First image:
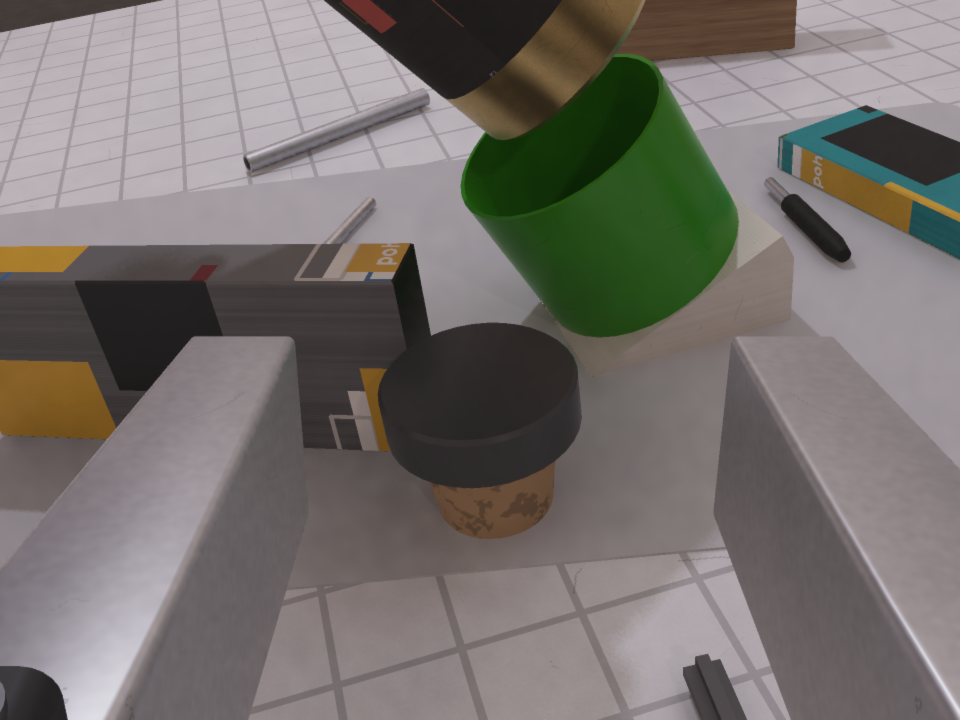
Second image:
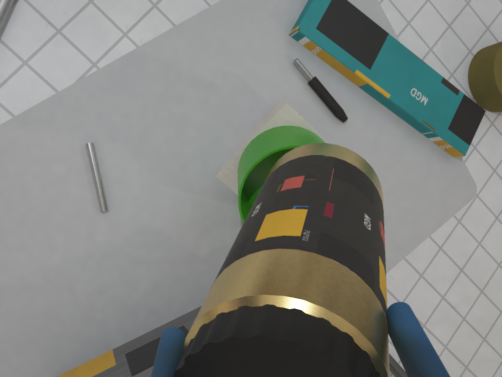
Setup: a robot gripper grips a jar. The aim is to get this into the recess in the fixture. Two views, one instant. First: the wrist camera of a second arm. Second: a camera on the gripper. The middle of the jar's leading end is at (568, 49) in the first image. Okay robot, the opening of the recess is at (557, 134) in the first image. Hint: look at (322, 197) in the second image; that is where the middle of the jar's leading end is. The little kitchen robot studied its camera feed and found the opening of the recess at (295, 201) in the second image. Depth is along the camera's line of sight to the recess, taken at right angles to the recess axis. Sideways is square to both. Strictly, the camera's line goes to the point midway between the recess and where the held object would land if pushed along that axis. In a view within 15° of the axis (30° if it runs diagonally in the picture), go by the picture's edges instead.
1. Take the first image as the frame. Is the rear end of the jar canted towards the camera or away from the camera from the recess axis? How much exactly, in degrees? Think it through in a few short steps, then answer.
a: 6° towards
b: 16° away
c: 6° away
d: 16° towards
Leading end at (568, 49)
10 mm back along its center line: (541, 24)
If it were straight, that would be at (549, 19)
The difference has a component of 1.6 px away from the camera
At about 1.6 px/mm, that's 1.6 / 1.6 = 1.0 mm
Its rear end leans asin(1.0 / 10) = 6° that way, so its leading end points towards the camera
=> c

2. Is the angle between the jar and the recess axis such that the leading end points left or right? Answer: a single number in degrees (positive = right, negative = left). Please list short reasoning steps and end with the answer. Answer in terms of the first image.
Leading end at (568, 49)
10 mm back along its center line: (541, 24)
If it were straight, that would be at (549, 19)
The difference has a component of 10.0 px left
At about 4.0 px/mm, that's 10.0 / 4.0 = 2.5 mm
Its rear end leans asin(2.5 / 10) = 14° that way, so its leading end points right
=> 14

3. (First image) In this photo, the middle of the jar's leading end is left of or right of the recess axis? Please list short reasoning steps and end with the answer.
Leading end at (568, 49), recess at (557, 134)
Gap along the axis ≈ 18.6 mm
Pushed straight in, it lands at (602, 103)
Its miss has a component of 54.7 px right
Scale that way ≈ 3.73 px/mm
Offset = 54.7 / 3.73 = 14.7 mm
=> right
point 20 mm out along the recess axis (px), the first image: (519, 78)
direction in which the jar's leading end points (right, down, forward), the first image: [0.74, 0.51, 0.44]
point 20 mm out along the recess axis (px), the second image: (300, 215)
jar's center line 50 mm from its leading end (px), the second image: (311, 247)
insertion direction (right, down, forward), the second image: [-0.02, -0.33, 0.94]
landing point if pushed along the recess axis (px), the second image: (316, 185)

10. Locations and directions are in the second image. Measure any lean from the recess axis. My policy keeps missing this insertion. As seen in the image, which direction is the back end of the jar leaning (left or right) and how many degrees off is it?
Left, 16 degrees
